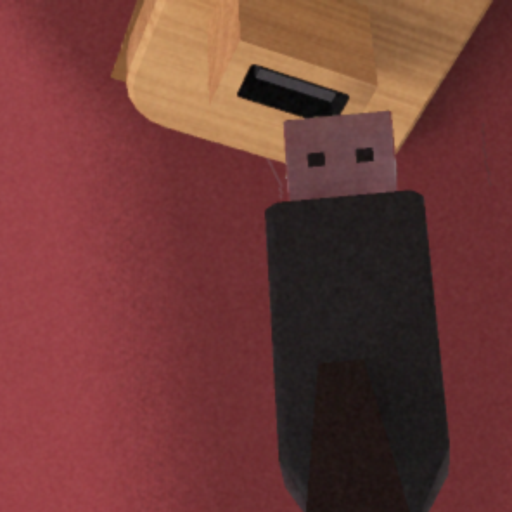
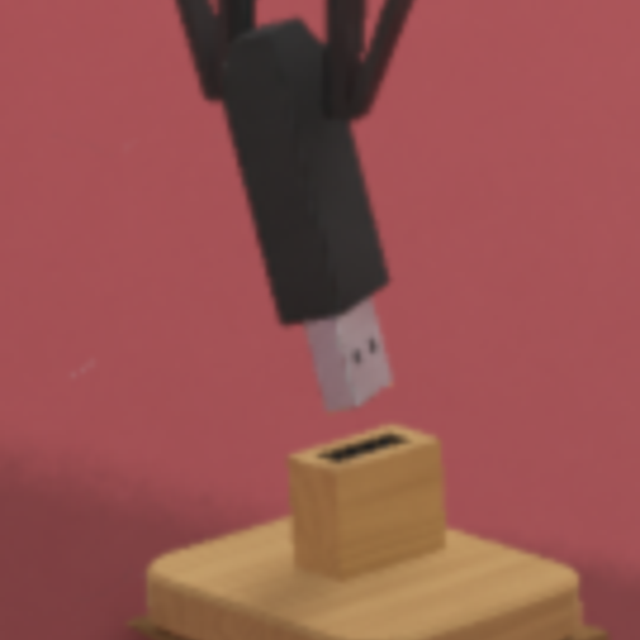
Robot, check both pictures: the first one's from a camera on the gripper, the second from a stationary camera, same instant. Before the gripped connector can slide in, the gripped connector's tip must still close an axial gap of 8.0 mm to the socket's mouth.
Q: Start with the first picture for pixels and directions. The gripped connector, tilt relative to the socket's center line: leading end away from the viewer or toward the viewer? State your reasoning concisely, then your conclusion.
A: If it were straight, the gripped connector would be seen about 41° from end-on
It's seen about 53° from end-on
Its tail end leans 53 - 41 = 12° away from the viewer, so its leading end points toward the viewer
=> Toward
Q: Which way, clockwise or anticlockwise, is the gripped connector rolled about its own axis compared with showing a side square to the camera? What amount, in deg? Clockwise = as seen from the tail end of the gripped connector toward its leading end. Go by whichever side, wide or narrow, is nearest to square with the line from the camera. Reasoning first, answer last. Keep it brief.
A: Across its leading end, its midline runs from (284, 131) to (391, 121)
Square to the camera, that would run from (284, 131) to (391, 121)
So it's rolled about 0°
=> 0°
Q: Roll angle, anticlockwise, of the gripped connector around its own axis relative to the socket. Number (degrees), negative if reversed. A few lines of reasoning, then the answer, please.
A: Across its leading end, its midline runs from (284, 131) to (391, 121)
Matched to the socket, that would run from (289, 114) to (385, 138)
So it's rolled about 29° anticlockwise
=> +29
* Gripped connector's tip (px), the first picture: (338, 126)
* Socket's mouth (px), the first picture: (293, 95)
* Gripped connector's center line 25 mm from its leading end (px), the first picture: (353, 324)
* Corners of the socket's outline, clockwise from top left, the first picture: (251, 62), (351, 95), (333, 127), (235, 96)
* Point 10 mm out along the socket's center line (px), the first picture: (298, 155)
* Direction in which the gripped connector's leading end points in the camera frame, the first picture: [-0.06, -0.93, 0.36]
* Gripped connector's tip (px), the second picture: (359, 397)
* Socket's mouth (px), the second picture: (364, 447)
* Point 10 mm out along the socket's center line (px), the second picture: (359, 371)
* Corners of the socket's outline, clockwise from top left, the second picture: (312, 455), (389, 432), (414, 440), (337, 463)
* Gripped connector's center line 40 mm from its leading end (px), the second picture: (280, 87)
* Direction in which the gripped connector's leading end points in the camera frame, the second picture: [0.27, 0.93, 0.24]
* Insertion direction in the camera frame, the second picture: [0.09, 0.93, 0.36]
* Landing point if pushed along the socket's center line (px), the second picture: (363, 459)
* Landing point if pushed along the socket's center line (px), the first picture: (333, 78)
